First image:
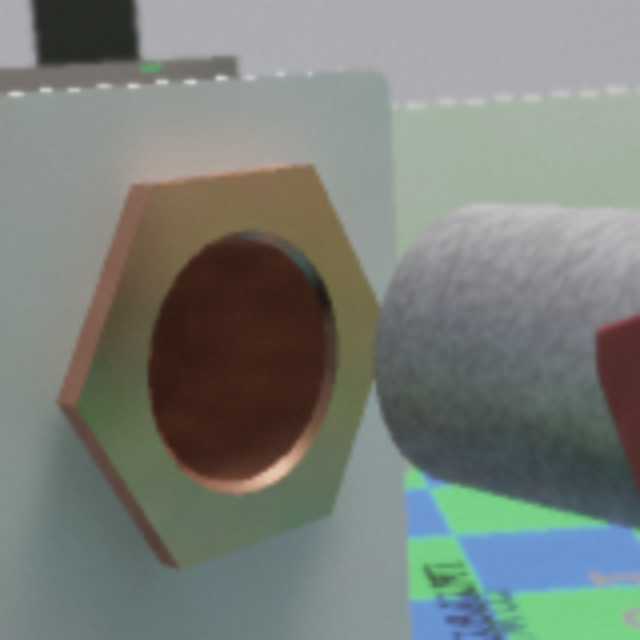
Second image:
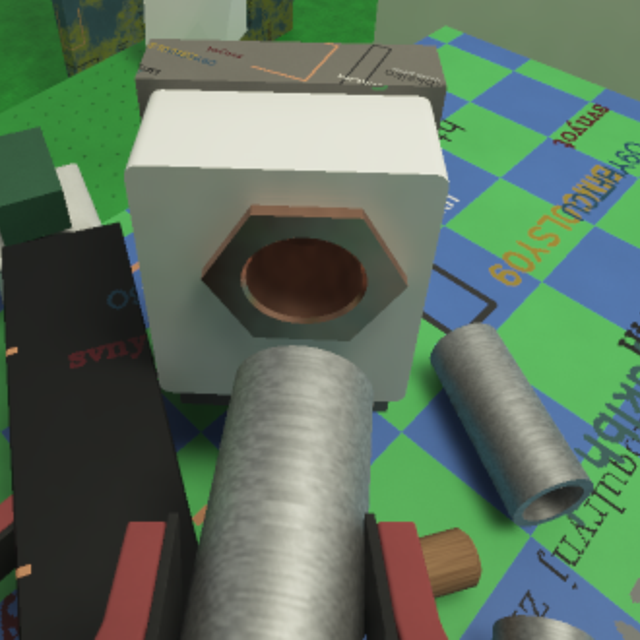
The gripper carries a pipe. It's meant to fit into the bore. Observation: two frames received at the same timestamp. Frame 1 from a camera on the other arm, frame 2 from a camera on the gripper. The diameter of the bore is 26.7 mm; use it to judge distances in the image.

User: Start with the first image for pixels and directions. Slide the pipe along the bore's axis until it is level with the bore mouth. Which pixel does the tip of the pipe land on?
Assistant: (247, 320)
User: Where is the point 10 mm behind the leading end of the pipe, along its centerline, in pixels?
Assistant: (562, 358)
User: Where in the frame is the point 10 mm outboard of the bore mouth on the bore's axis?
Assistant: (315, 372)
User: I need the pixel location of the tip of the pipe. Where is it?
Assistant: (477, 346)
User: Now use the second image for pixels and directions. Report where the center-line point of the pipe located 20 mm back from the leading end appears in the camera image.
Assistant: (290, 493)
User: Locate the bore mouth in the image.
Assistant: (303, 283)
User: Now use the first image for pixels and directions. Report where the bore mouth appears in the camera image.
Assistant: (248, 363)
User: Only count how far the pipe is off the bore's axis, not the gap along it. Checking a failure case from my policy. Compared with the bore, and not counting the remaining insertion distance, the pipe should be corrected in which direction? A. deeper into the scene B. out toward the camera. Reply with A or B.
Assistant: A
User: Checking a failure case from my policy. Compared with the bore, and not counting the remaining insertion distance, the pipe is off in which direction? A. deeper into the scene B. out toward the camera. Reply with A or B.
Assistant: B
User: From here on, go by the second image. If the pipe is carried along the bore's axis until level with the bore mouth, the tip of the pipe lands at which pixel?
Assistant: (305, 268)
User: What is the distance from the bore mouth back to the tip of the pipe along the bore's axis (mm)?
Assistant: 30.8
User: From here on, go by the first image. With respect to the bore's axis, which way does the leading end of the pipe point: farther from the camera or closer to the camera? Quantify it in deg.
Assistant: 5° farther
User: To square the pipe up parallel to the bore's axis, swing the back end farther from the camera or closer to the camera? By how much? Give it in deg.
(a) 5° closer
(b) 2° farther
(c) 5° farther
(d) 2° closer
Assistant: c
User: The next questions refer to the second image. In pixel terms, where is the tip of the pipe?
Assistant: (303, 389)
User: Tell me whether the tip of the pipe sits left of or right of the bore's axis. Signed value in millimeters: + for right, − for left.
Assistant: 0.3
